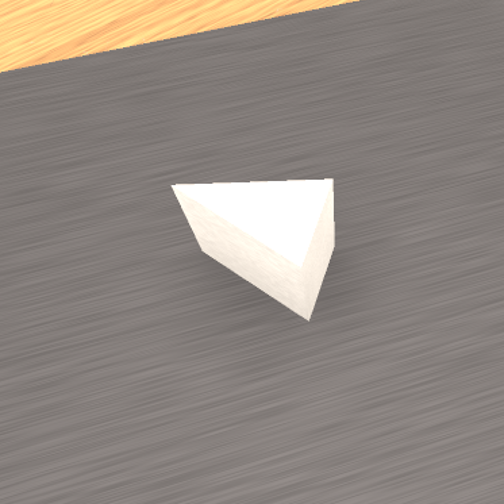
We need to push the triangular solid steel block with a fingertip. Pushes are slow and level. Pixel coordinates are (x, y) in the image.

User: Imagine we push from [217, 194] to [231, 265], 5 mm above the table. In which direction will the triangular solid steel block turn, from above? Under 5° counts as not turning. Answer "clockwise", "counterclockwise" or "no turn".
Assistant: counterclockwise
